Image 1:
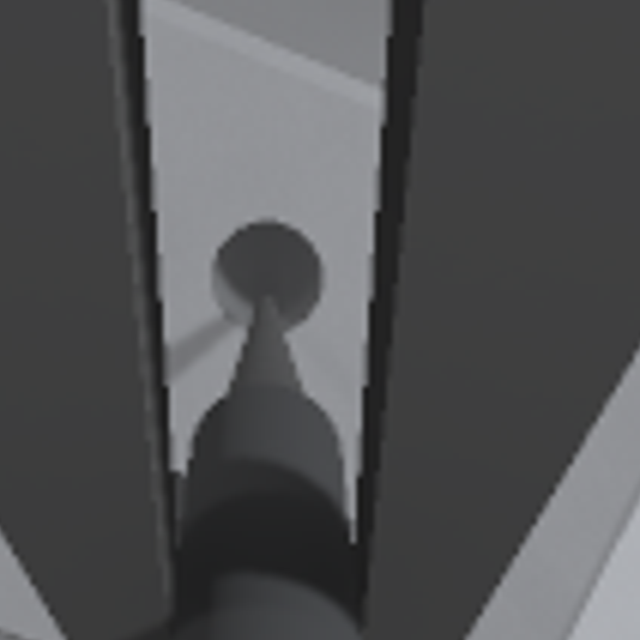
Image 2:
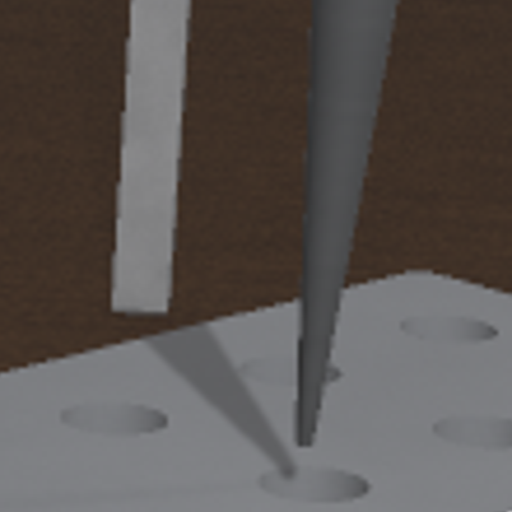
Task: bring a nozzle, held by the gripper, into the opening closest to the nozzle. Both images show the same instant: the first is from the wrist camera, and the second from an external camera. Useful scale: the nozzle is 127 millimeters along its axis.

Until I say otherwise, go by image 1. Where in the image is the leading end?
[265, 304]
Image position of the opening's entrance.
[267, 279]
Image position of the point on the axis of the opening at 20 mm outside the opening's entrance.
[265, 336]
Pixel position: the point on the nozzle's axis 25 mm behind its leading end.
[265, 368]
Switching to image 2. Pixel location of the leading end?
[304, 443]
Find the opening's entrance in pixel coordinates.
[314, 484]
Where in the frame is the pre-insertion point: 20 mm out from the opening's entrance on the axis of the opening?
[327, 298]
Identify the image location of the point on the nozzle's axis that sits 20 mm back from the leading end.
[325, 260]
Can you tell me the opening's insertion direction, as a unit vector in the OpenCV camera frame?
[-0.08, 0.99, 0.12]
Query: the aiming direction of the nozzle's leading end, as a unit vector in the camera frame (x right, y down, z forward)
[-0.12, 0.98, 0.14]
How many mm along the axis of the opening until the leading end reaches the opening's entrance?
4.1 mm
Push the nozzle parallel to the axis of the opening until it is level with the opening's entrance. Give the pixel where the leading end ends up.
[301, 481]
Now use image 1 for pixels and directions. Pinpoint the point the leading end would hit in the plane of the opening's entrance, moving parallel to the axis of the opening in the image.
[266, 292]
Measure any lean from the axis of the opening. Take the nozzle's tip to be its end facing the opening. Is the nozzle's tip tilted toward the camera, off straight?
No.
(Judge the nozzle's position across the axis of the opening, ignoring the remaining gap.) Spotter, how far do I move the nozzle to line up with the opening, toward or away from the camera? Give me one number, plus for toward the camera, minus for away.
+1.5 mm
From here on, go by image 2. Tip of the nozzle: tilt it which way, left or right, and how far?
2° to the right
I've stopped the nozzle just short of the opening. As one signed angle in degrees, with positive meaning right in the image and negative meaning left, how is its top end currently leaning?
2°
